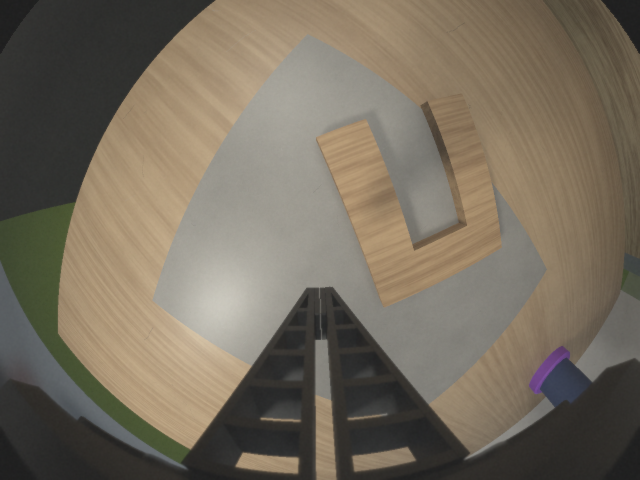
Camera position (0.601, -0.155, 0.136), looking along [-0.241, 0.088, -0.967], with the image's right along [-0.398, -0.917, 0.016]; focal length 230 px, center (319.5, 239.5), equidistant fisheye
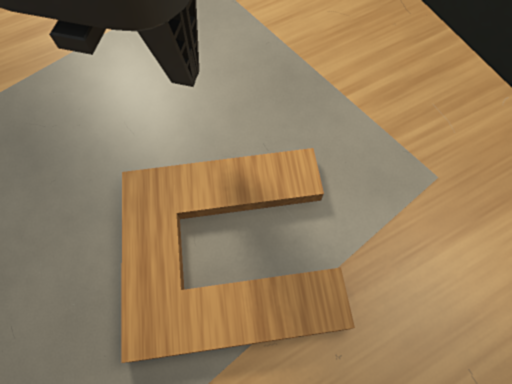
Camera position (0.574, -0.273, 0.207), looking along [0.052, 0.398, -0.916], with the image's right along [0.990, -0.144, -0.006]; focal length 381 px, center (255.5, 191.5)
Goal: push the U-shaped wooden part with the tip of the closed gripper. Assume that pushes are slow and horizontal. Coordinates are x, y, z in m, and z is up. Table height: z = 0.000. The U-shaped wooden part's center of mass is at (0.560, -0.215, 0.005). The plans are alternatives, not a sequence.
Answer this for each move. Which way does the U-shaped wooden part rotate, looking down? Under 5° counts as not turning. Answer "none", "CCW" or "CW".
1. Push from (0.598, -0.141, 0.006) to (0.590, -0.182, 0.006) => CW
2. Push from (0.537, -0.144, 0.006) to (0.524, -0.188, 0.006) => CCW
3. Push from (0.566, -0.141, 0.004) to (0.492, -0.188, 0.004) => CCW
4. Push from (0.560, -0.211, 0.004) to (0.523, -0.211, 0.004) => none
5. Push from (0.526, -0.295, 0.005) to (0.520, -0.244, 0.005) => CW
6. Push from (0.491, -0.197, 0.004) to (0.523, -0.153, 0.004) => CW
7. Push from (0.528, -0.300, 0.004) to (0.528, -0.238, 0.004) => CW
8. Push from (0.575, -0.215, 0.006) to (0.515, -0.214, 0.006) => none
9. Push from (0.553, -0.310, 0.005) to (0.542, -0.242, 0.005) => CW
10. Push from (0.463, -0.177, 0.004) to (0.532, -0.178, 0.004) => CW
